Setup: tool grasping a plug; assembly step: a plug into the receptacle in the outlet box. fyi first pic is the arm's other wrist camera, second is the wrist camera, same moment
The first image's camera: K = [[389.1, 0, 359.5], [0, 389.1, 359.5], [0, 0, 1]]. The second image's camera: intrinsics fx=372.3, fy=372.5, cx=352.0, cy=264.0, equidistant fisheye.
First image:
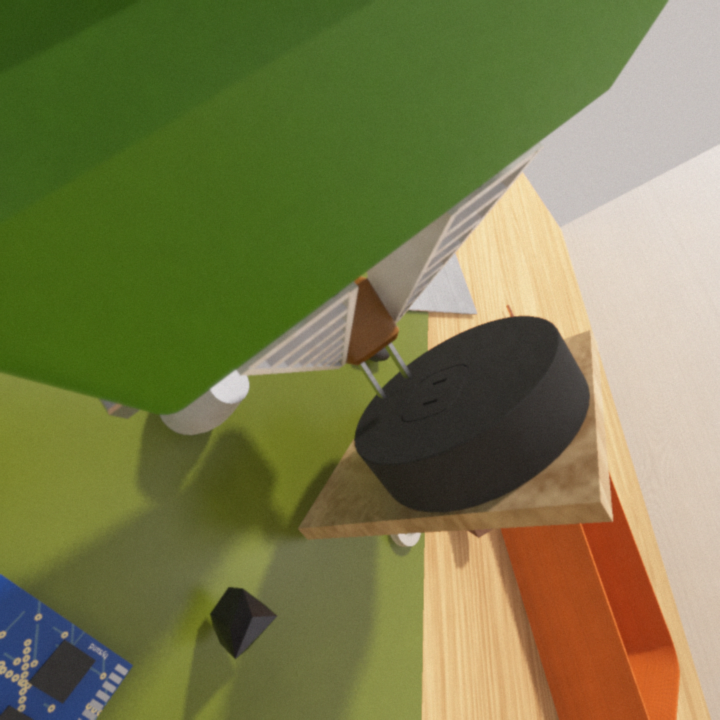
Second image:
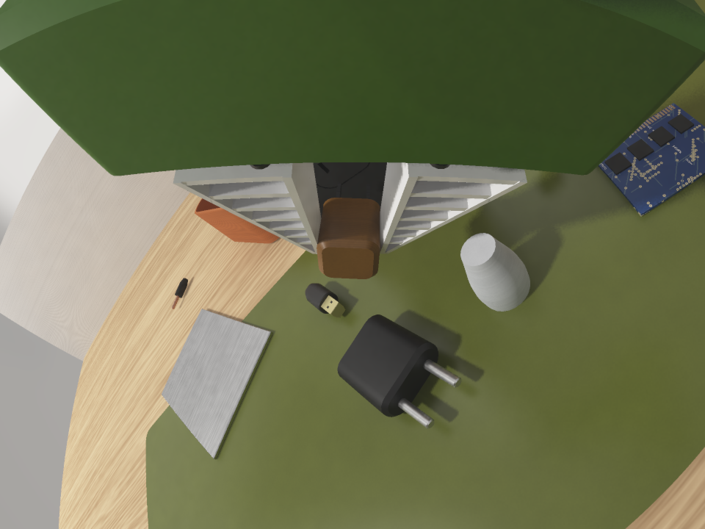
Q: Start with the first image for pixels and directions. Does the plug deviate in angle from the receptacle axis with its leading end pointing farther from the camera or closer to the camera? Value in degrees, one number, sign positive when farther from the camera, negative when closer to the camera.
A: -3

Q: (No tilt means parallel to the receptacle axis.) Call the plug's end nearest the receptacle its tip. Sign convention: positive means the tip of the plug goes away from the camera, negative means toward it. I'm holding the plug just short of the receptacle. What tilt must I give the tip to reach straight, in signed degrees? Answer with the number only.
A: 3

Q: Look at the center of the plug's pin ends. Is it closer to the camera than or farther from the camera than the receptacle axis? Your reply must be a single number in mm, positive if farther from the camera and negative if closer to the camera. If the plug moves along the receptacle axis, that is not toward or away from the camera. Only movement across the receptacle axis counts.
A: +8

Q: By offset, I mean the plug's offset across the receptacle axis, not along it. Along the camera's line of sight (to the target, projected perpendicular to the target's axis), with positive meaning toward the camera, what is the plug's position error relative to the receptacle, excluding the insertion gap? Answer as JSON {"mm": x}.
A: {"mm": -8}

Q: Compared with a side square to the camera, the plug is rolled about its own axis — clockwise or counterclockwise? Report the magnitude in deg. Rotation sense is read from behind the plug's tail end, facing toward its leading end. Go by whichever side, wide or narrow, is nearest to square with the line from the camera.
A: 13 deg counterclockwise

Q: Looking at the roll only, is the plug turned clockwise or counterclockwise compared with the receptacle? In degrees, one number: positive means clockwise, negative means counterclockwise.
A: +40

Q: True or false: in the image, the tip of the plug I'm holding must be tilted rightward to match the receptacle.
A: True

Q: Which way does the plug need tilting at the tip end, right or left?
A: Right
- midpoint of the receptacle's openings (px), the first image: [434, 392]
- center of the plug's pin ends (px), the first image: [396, 387]
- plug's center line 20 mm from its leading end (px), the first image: [368, 344]
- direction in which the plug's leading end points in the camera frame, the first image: [0.54, 0.82, 0.19]
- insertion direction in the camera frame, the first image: [0.57, 0.78, 0.24]
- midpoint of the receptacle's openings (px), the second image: [334, 160]
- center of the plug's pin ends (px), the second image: [354, 188]
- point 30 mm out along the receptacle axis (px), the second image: [332, 202]
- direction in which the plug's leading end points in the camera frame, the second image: [0.06, -0.78, 0.63]
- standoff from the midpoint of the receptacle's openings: 7 mm
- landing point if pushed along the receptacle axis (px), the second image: [353, 179]
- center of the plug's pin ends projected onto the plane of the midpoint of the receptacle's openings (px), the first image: [405, 401]

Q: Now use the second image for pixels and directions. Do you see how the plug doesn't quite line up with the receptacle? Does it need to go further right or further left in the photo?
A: It needs to go further left.

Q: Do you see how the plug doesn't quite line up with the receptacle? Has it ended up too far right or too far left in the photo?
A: It's ended up too far right.
